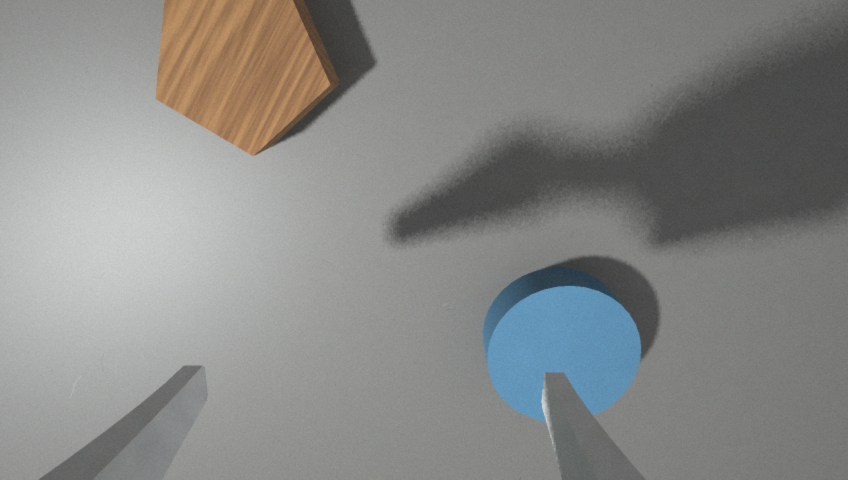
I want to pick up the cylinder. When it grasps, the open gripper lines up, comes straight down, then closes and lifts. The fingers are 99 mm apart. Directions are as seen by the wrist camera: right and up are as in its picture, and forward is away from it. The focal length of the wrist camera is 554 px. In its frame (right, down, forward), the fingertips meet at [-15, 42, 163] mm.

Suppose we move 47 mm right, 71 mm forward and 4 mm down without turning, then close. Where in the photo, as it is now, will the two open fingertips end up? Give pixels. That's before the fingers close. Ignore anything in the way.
[382, 349] and [617, 353]

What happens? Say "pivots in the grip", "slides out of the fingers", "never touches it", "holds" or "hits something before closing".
hits something before closing
